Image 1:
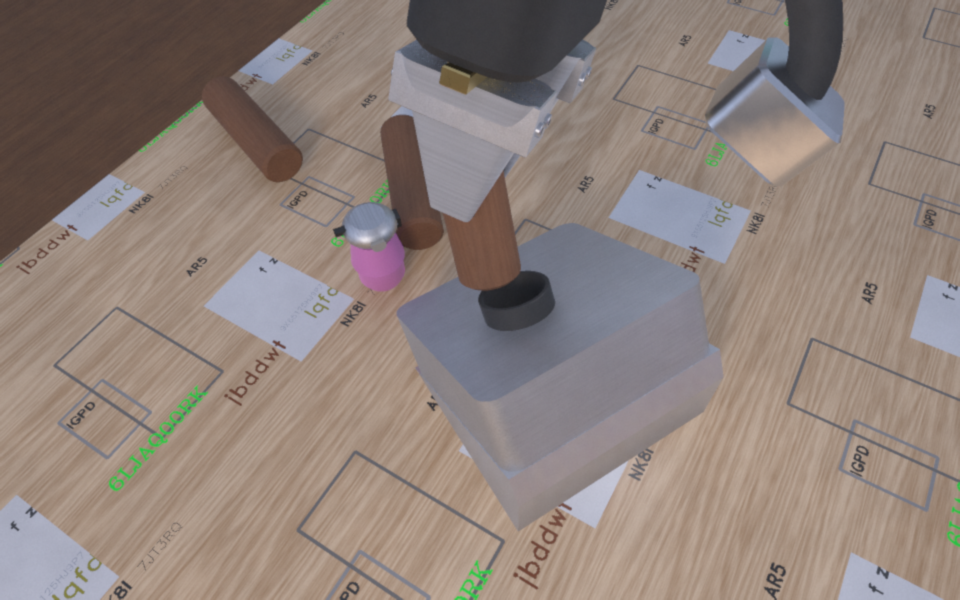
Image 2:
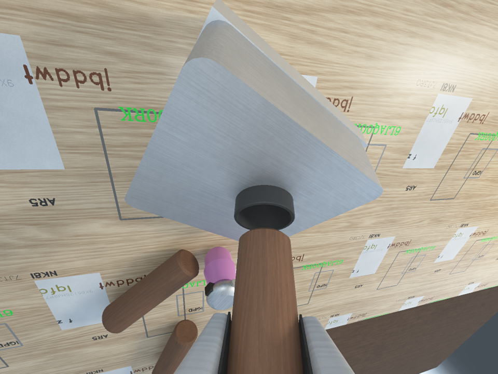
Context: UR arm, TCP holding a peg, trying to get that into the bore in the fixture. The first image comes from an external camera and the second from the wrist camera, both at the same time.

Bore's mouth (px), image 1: (513, 289)
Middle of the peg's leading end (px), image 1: (490, 275)
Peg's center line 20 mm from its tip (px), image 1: (481, 234)
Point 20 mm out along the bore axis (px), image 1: (500, 249)
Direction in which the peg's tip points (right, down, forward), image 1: [0.19, 0.83, 0.52]
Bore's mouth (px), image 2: (264, 219)
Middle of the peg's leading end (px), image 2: (264, 239)
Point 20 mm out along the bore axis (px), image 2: (264, 257)
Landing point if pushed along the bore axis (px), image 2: (264, 226)
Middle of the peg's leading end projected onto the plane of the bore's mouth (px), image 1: (495, 290)

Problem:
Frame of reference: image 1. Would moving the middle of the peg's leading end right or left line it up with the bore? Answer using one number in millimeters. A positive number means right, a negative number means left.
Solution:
7.5

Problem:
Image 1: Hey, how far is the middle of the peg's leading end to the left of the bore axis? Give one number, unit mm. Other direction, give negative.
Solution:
7.5

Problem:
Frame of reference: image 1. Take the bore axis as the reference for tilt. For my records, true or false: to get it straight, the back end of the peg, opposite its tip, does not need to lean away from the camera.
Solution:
False

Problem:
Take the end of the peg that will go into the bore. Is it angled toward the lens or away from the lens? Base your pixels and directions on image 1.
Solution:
Away from the lens

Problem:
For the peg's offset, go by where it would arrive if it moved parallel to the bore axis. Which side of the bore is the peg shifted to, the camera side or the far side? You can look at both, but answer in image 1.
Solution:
The far side, 4.2 mm.

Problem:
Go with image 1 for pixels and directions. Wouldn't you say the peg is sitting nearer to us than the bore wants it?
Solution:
No

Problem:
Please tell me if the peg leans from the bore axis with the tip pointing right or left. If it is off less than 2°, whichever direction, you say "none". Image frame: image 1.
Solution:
Left

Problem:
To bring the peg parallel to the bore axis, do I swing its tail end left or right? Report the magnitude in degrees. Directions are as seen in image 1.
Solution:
5° left
